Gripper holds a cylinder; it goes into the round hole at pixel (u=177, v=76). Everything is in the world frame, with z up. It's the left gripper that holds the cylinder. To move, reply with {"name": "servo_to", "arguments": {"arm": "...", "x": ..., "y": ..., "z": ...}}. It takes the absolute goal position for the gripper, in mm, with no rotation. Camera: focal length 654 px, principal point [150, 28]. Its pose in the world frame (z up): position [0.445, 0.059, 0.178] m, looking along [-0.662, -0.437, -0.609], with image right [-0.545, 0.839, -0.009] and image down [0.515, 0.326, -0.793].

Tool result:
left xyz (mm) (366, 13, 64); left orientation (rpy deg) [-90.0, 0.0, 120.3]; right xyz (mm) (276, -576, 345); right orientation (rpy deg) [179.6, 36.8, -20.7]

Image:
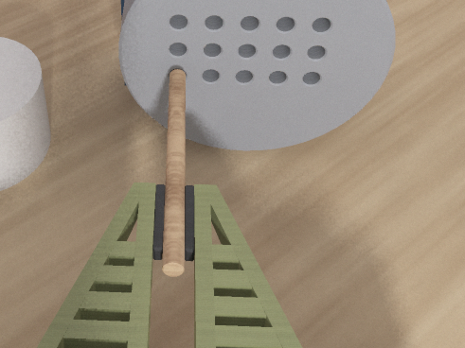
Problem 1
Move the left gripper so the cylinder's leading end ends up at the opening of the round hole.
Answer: {"name": "servo_to", "arguments": {"arm": "left", "x": 363, "y": 11, "z": 61}}
